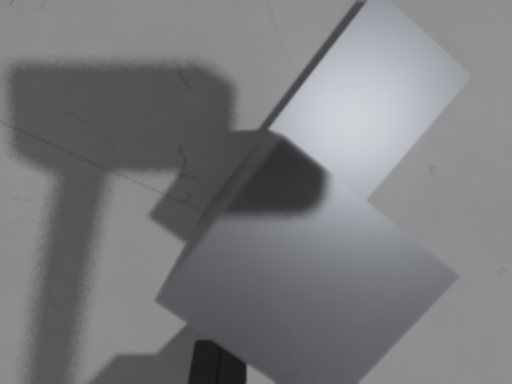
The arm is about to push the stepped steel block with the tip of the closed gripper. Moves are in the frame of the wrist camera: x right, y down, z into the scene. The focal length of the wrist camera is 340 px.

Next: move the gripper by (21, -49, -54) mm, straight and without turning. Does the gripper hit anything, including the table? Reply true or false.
true
